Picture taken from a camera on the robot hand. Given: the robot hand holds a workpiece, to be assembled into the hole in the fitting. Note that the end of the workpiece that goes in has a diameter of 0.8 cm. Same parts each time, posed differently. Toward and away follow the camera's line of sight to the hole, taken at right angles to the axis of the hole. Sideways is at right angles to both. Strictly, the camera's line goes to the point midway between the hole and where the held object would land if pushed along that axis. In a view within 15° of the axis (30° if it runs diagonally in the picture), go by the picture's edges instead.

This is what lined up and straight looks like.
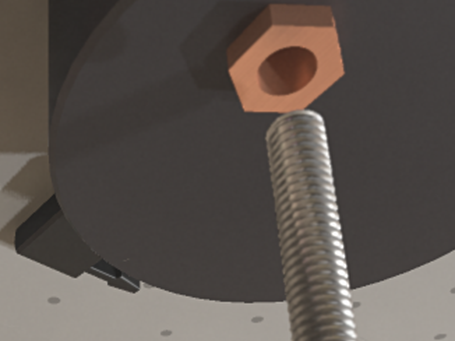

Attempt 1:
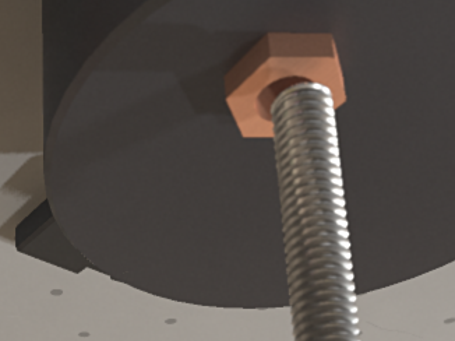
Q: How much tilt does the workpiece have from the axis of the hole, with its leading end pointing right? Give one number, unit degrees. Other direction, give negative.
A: 1

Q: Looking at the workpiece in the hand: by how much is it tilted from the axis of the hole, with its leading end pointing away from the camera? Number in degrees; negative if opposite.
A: -3
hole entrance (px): (286, 99)

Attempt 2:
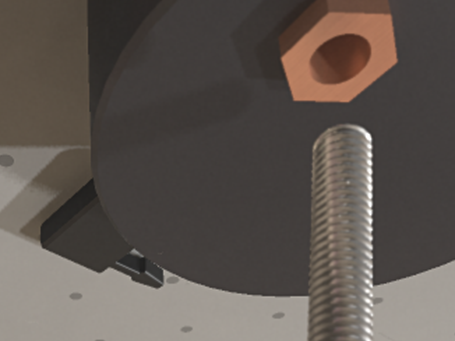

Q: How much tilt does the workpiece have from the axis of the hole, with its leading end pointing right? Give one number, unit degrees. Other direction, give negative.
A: 7

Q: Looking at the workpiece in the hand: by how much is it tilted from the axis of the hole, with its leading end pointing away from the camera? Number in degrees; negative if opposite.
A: 7
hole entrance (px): (339, 60)

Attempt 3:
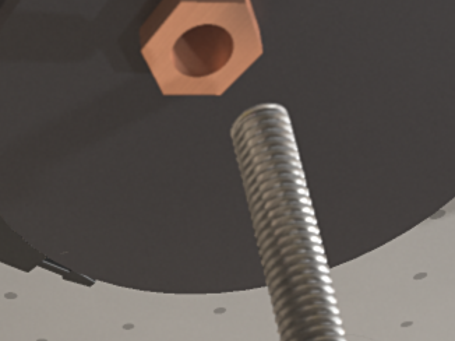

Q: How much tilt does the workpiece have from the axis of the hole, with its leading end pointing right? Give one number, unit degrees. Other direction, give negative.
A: -5

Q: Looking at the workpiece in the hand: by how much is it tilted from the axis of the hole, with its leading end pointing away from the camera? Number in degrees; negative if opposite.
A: -3
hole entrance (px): (202, 51)

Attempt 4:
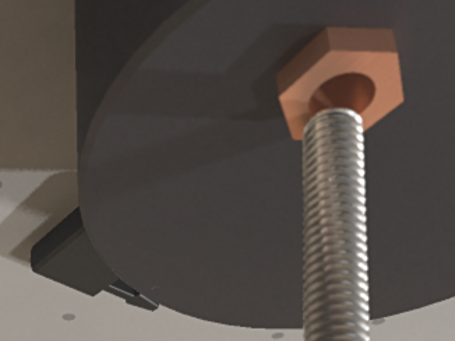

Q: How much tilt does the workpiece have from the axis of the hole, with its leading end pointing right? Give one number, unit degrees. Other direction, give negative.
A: 6
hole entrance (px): (341, 99)

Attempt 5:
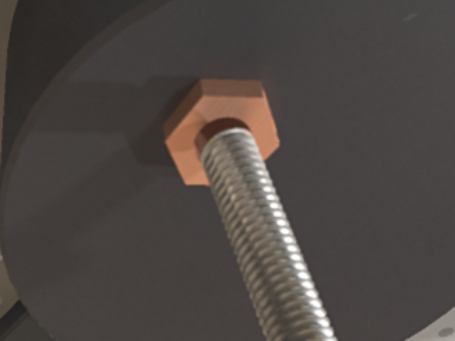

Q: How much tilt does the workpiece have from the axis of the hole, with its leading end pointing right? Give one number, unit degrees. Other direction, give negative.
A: -9

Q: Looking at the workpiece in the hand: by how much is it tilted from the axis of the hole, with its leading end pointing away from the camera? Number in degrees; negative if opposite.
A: -10
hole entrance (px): (222, 143)

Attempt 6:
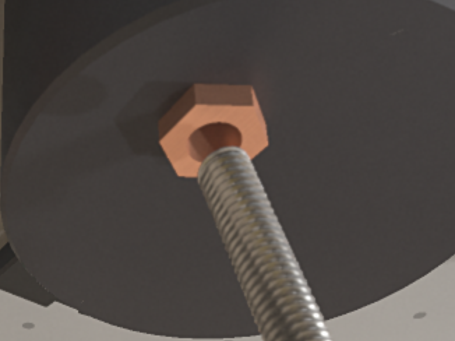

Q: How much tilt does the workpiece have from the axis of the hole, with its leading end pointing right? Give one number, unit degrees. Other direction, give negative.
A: -13

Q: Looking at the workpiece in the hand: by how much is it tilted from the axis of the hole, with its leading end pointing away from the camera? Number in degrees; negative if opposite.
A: 5
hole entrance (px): (214, 143)
